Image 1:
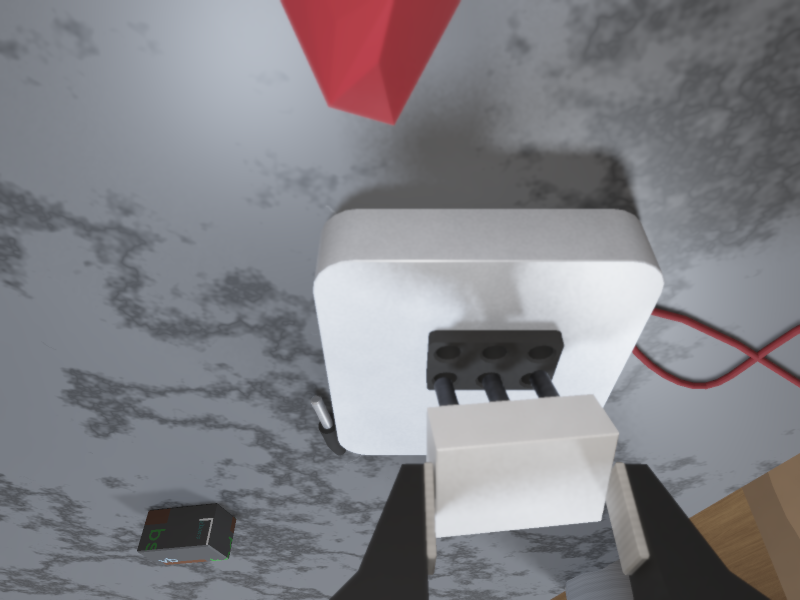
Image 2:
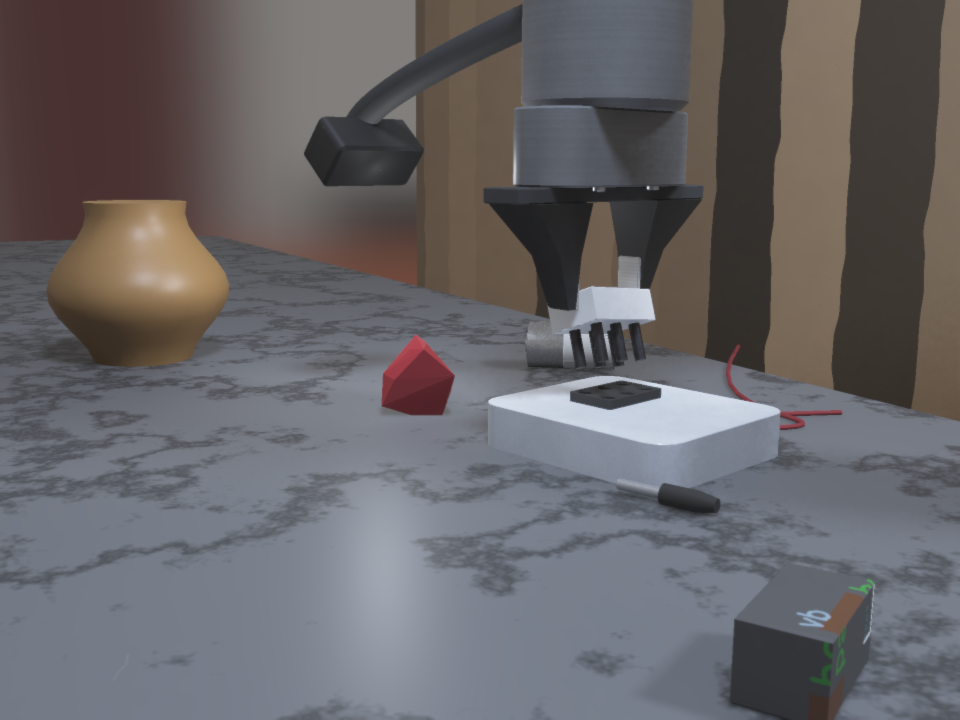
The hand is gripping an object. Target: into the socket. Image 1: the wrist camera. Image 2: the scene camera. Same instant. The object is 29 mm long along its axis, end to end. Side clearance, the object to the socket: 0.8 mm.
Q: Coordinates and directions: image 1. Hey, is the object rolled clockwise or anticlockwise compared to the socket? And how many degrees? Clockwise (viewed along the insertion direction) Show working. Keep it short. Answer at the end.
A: Across its leading end, its midline runs from (436, 405) to (542, 396)
Matched to the socket, that would run from (436, 405) to (542, 396)
So it's rolled about 0°
Answer: 0°
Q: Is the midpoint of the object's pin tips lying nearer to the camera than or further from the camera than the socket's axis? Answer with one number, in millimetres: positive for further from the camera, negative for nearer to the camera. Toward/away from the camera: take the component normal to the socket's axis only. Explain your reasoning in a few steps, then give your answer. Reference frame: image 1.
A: Image 1: leading end at (490, 400), socket at (492, 367)
Image 2: leading end at (611, 363), socket at (616, 390)
Let g be the gap along the axis, d the offset away from image 1's camera, and s the offset to the right in image 1
s ≈ -1.6 mm
In image 1 it looks 8.2 mm out along the axis: 0.83 g + 0.56 d = 8.2
In image 2 it looks -2.3 mm across the axis (right is positive): 0.88 d + 0.47 s = -2.3
Solving: g = 11.1 mm, d = -1.8 mm
Answer: -1.8
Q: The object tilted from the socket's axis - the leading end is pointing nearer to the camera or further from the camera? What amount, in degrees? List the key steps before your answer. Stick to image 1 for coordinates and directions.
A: If it were straight, the object would be seen about 59° from end-on
It's seen about 40° from end-on
Its tail end leans 59 - 40 = 19° nearer to the camera, so its leading end points further from the camera
Answer: further, 19°
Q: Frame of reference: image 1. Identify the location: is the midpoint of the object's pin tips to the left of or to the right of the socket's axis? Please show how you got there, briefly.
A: Leading end at (490, 400), socket at (492, 367)
Gap along the axis ≈ 11.1 mm
Pushed straight in, it lands at (485, 364)
Its miss has a component of 6.0 px to the left
Scale that way ≈ 3.8 px/mm
Offset = 6.0 / 3.8 = 1.6 mm
Answer: left
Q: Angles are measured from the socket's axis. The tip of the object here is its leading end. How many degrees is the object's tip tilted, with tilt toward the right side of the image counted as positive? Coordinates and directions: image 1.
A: -10°
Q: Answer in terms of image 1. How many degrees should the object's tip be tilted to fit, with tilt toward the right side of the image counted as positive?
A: 10°
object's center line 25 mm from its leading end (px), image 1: (518, 473)
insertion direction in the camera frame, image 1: [0.00, -0.75, 0.66]
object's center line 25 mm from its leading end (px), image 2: (600, 305)
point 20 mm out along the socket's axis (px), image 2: (617, 342)
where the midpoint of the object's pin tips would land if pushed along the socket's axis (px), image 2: (610, 390)
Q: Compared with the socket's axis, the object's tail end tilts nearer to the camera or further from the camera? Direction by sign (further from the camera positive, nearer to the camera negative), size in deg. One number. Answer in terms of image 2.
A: 18
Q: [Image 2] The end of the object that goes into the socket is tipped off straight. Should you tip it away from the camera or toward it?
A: away
